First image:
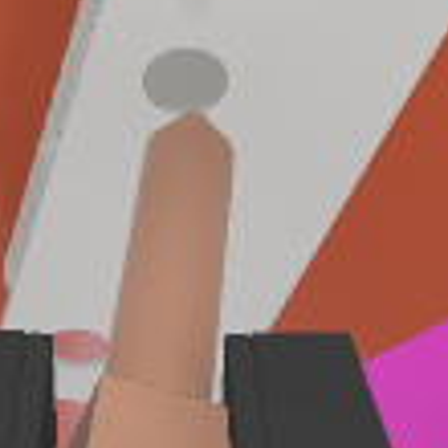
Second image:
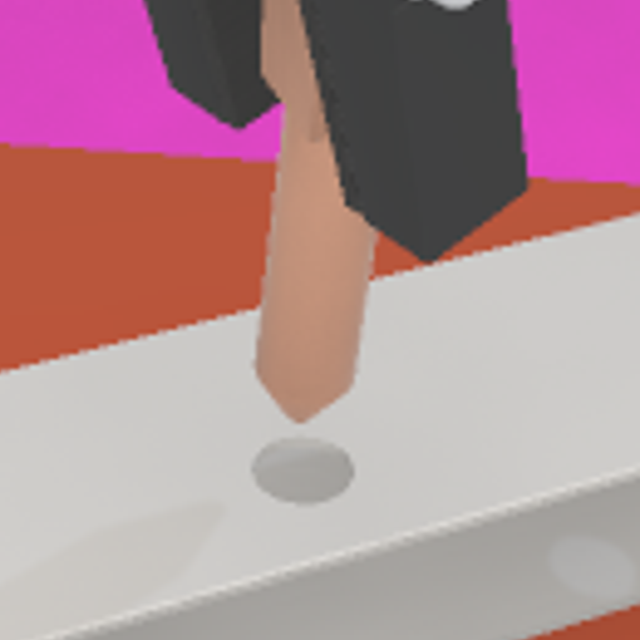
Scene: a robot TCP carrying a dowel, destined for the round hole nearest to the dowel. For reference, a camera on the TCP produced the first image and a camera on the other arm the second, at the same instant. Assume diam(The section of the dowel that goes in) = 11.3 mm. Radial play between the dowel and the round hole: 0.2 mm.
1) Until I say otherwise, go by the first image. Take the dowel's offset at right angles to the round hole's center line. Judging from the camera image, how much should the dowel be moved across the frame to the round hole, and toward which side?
1.0 mm toward the left
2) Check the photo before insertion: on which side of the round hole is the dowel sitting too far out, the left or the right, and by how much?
The right, 1.0 mm
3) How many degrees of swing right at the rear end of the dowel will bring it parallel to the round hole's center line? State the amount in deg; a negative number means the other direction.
7
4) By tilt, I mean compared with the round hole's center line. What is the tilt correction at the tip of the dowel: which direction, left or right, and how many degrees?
Left, 7°
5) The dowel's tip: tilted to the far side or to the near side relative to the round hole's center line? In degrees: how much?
1° to the far side
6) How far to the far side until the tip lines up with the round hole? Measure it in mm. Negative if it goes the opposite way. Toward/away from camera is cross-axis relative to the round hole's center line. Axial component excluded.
-0.1
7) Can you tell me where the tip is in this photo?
[194, 119]
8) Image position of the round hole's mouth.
[185, 81]
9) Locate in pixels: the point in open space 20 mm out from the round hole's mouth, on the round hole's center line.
[189, 188]
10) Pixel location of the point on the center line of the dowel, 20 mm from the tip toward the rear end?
[178, 234]
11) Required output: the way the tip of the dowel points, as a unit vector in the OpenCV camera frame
[0.14, -0.68, 0.72]
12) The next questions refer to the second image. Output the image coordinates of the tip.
[298, 412]
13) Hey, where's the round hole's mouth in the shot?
[302, 469]
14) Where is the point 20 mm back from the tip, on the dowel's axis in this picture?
[316, 279]
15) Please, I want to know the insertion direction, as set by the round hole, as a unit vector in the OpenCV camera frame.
[0.00, 0.88, 0.48]
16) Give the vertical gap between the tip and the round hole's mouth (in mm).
7.6
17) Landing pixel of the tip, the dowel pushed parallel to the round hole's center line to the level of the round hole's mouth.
[297, 465]
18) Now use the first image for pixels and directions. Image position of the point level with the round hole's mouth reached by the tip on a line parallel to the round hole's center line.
[192, 82]
